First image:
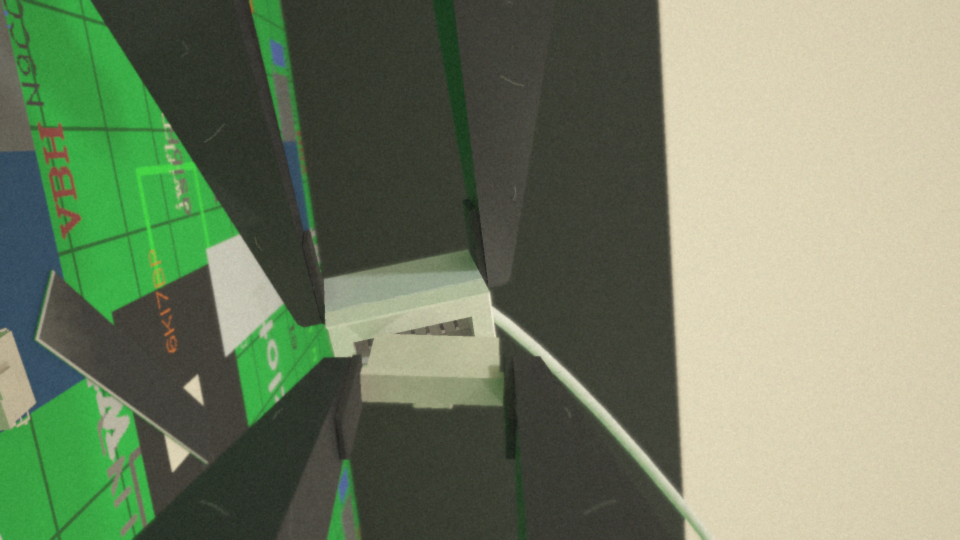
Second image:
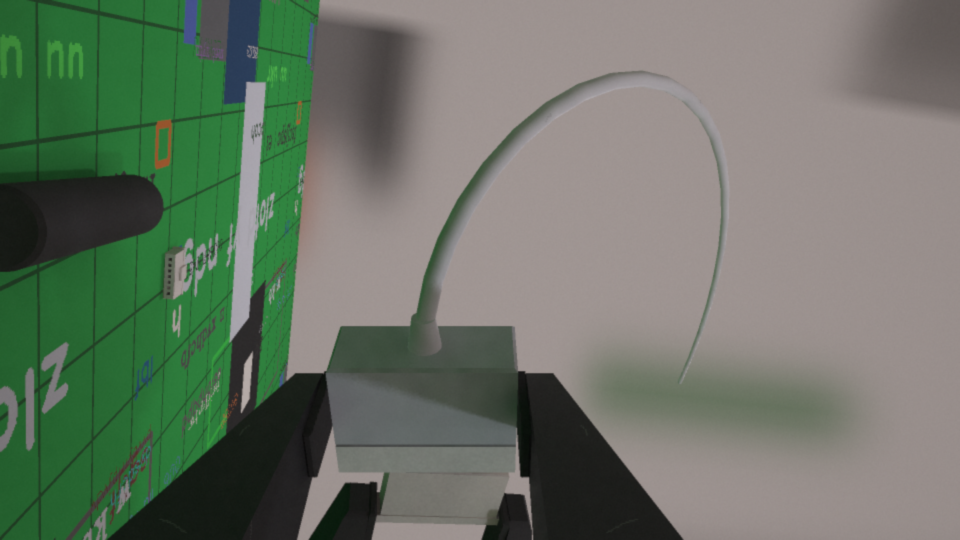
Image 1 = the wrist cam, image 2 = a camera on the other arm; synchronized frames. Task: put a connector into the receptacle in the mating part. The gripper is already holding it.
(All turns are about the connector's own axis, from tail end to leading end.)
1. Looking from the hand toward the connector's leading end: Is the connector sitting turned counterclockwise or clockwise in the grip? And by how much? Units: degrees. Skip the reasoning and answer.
clockwise, 2 degrees
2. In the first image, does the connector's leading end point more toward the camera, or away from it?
away
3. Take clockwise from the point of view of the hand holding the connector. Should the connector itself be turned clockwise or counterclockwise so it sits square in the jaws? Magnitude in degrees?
counterclockwise, 2 degrees
